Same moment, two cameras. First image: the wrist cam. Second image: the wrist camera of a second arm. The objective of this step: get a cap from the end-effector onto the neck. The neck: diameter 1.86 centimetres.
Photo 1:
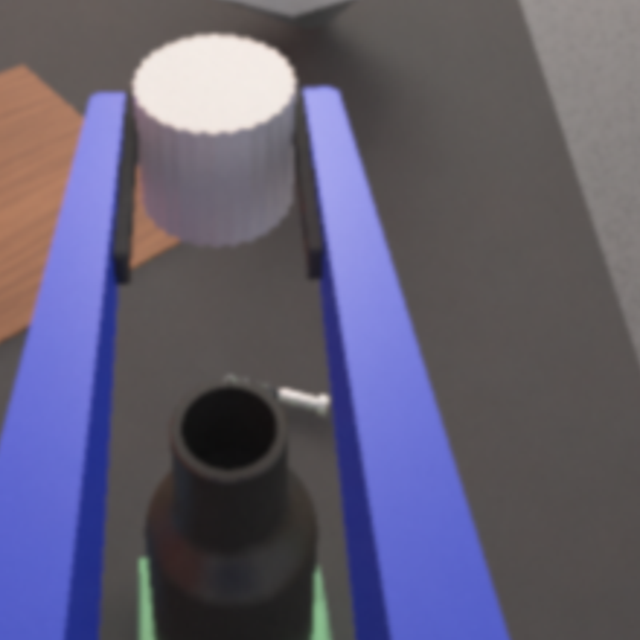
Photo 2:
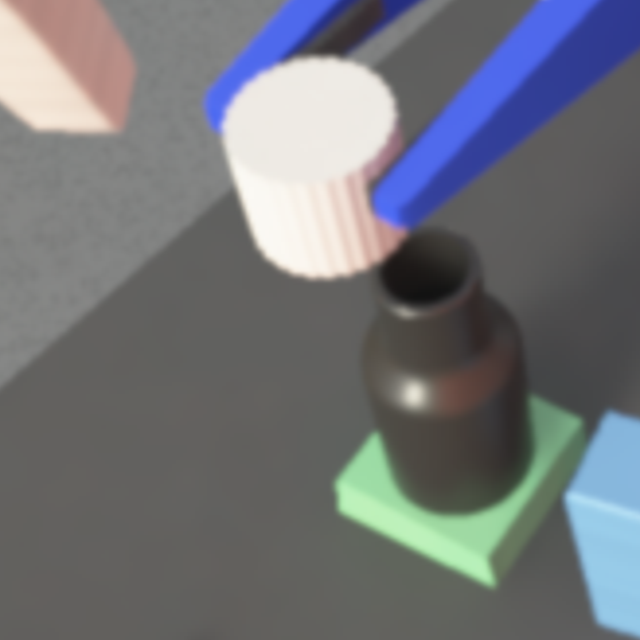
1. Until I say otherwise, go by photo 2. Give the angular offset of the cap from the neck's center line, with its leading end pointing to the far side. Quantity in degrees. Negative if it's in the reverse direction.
0

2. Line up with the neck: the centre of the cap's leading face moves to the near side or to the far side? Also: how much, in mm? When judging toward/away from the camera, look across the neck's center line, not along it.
11.3 mm to the far side

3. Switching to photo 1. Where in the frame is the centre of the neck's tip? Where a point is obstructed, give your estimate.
(229, 426)

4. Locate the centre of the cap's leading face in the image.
(216, 191)

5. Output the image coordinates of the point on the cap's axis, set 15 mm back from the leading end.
(214, 113)

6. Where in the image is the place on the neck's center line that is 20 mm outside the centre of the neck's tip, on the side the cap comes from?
(227, 338)

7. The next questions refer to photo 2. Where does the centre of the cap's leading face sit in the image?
(334, 212)

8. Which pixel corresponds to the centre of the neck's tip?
(424, 268)

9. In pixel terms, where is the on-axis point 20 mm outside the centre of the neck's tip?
(410, 195)

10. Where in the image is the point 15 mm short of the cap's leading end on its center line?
(316, 147)

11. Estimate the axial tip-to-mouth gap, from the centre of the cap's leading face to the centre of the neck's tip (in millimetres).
33.9

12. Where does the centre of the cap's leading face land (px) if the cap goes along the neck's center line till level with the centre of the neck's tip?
(367, 340)

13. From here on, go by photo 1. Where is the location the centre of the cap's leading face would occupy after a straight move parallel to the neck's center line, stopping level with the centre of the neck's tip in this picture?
(220, 343)

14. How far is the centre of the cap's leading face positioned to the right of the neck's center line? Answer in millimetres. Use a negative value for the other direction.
-1.0

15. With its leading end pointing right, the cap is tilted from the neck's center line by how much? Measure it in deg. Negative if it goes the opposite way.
0

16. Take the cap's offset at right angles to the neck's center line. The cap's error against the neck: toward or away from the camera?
Away

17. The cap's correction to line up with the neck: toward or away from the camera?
Toward
